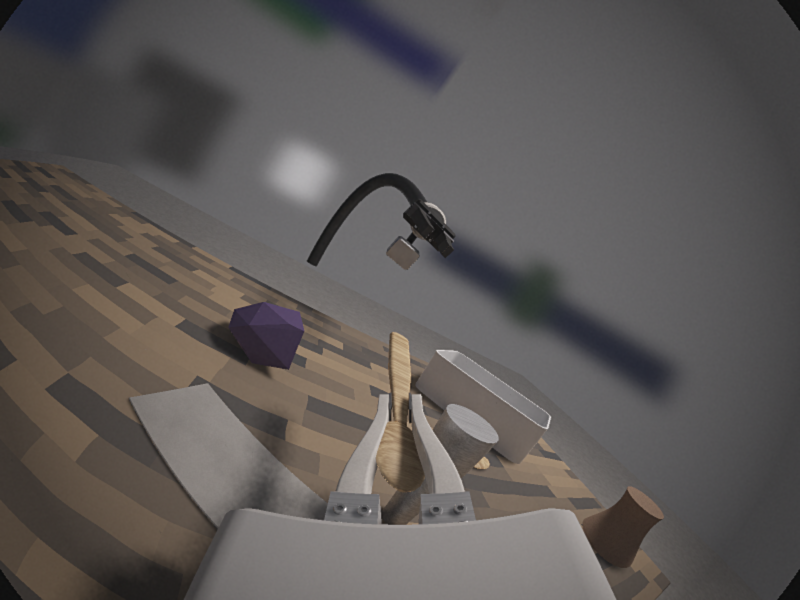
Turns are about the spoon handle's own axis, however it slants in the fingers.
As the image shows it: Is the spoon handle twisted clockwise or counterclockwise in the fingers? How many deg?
32 degrees clockwise
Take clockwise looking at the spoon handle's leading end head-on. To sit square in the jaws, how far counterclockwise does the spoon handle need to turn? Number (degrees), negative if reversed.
-32
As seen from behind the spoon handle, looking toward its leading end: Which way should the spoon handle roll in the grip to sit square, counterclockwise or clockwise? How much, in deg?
32 degrees counterclockwise
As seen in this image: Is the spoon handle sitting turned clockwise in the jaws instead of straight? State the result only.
yes
